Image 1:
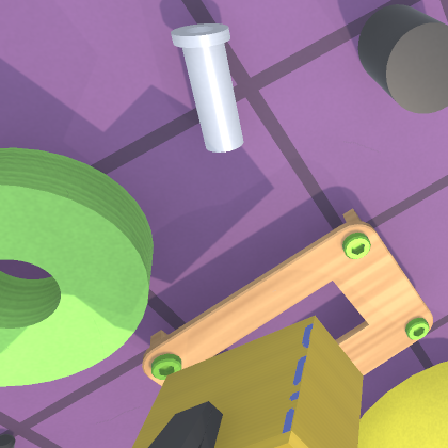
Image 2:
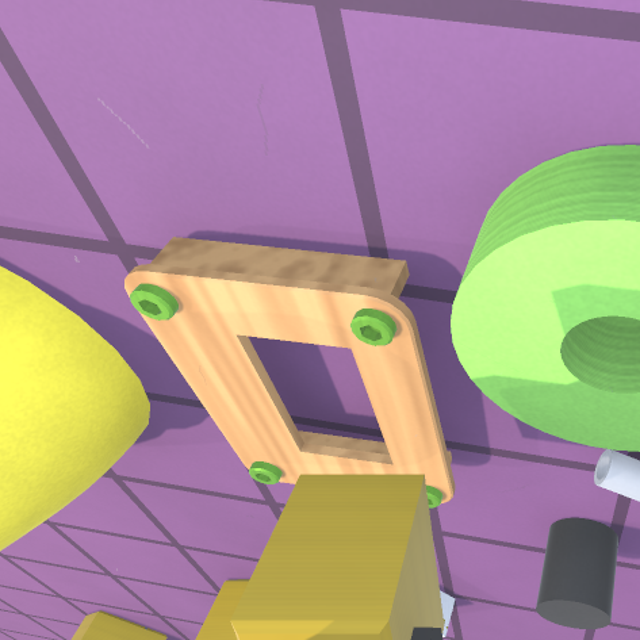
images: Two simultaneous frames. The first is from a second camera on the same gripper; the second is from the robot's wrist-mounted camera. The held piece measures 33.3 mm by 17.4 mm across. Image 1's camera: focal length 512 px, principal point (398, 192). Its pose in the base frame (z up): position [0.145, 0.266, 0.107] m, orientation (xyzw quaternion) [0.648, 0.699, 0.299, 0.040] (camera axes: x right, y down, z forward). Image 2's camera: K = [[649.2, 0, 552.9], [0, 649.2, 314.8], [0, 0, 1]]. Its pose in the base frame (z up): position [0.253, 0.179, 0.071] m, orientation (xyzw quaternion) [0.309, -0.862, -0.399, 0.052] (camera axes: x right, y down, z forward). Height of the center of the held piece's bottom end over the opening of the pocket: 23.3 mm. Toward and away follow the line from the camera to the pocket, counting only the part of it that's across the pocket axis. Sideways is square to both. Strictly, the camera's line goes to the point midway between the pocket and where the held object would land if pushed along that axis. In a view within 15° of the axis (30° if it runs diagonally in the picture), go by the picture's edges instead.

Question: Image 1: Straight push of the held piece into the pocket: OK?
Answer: Not yet. Tilt the held piece's back end 19° right, pivoting on its leading end. Move the held piece 6.5 mm right and 17.5 mm away from the camera. Then slide it straight in.
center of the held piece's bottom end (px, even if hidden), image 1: (266, 371)
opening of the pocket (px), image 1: (291, 341)
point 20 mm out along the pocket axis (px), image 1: (306, 406)
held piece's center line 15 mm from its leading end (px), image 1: (246, 442)
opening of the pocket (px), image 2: (322, 406)
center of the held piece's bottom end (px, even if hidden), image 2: (379, 550)
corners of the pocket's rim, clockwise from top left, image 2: (235, 334), (351, 348), (393, 464), (300, 451)
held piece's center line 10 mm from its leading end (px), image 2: (363, 608)
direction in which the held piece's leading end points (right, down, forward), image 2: [0.00, -0.49, 0.87]
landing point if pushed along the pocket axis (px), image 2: (423, 424)
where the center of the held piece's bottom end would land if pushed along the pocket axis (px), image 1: (254, 295)
